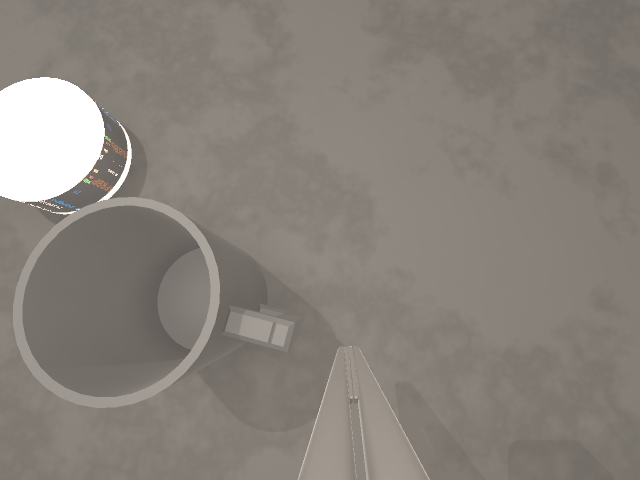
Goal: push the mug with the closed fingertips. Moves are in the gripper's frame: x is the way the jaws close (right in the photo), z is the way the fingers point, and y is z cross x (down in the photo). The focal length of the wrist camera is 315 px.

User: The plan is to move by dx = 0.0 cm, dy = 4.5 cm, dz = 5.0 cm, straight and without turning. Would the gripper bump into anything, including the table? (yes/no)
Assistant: no

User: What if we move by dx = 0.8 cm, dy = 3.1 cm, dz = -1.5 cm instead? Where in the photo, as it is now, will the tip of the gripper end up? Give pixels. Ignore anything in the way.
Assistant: [366, 421]

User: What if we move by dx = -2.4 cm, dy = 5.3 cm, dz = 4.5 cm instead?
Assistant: [304, 348]

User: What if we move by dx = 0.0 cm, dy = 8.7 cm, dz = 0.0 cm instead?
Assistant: [345, 449]

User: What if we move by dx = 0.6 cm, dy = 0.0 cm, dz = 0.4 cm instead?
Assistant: [360, 341]

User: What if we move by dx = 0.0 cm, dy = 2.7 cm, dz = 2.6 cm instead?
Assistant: [343, 343]

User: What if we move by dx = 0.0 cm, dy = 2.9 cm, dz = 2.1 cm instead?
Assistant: [343, 353]

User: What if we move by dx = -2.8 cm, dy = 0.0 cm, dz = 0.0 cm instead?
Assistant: [284, 350]
